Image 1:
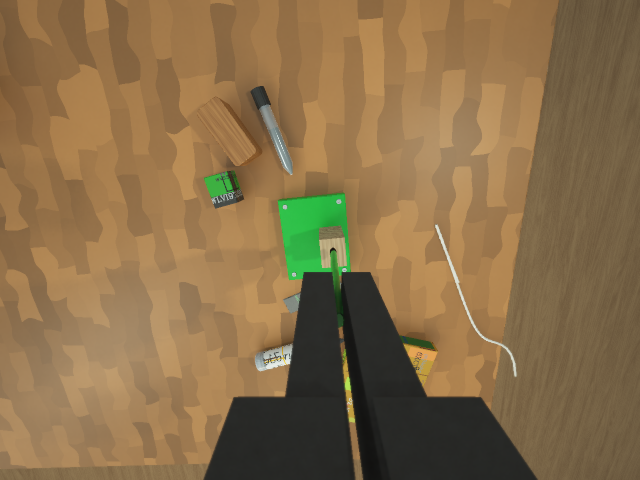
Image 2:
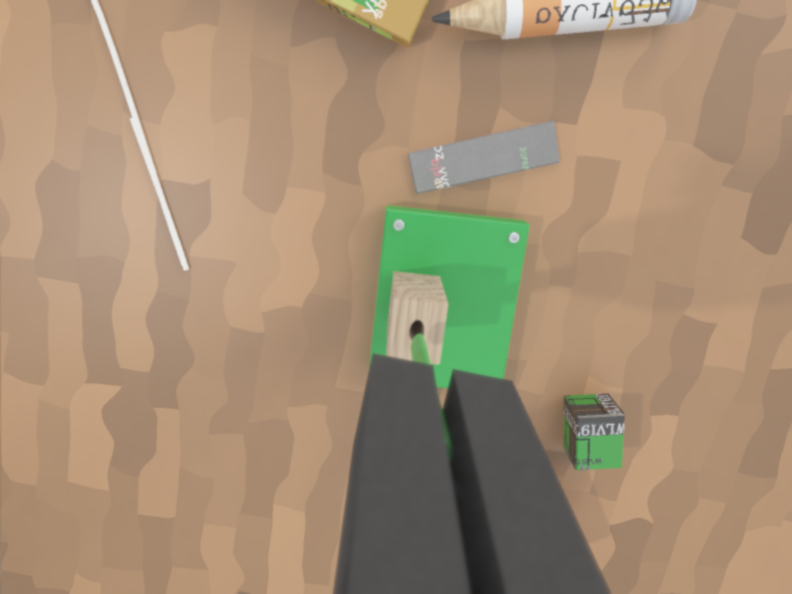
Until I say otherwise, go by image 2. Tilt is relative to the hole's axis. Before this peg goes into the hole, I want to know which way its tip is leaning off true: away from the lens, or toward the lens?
Away from the lens
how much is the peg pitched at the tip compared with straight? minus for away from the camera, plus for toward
-3°
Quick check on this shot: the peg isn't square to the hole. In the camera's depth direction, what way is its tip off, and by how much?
Away from the camera, 3°
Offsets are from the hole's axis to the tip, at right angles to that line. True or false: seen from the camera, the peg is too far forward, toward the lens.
False
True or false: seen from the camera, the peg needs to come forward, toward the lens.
True
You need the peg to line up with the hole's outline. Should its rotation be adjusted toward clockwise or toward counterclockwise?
It should be adjusted toward counterclockwise.
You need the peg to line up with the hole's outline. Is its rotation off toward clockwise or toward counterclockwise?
It's off toward clockwise.
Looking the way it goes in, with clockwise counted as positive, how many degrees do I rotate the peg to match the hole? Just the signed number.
-6
